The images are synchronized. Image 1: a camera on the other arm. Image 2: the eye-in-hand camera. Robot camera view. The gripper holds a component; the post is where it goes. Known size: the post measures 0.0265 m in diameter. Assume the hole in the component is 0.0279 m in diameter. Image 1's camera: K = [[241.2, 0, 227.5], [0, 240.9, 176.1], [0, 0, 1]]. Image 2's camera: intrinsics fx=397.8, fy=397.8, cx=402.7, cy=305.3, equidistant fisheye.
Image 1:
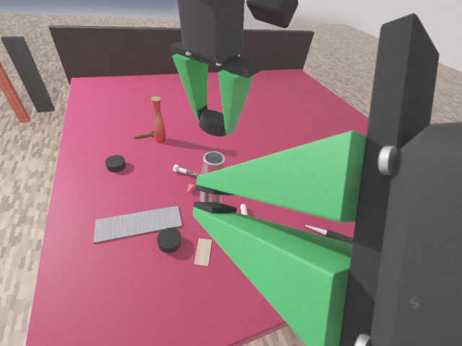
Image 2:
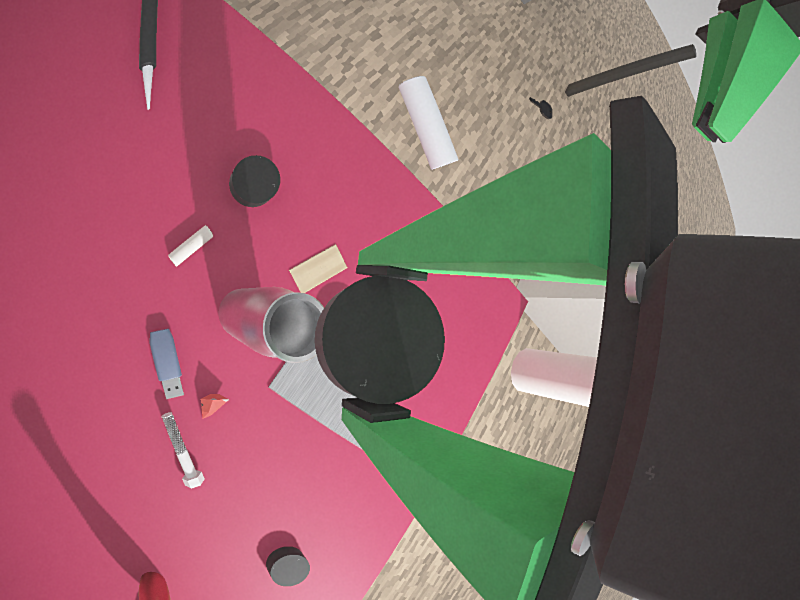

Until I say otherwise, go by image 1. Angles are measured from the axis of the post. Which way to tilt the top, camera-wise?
Toward the camera.
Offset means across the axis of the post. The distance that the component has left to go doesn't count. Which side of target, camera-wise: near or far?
Near.
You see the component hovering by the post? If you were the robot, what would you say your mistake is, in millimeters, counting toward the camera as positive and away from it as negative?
+5.5 mm
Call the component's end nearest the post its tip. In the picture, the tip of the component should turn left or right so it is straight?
right
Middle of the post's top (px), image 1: (214, 157)
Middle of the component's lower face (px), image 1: (213, 128)
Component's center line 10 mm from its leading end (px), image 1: (215, 119)
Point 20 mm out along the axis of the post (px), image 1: (215, 144)
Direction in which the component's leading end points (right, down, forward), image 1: [-0.33, 0.74, 0.59]
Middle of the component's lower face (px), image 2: (371, 340)
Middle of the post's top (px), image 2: (297, 328)
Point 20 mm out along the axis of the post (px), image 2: (316, 332)
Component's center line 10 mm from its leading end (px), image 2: (383, 339)
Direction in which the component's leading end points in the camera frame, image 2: [-0.36, 0.11, 0.93]
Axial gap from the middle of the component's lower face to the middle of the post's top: 45.4 mm
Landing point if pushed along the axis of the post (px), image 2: (314, 327)
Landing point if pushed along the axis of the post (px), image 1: (210, 160)
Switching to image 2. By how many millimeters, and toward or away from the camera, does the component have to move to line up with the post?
6.5 mm toward the camera.
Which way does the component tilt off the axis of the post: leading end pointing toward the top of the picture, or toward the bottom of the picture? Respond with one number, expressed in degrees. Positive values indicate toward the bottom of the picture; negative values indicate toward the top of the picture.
5
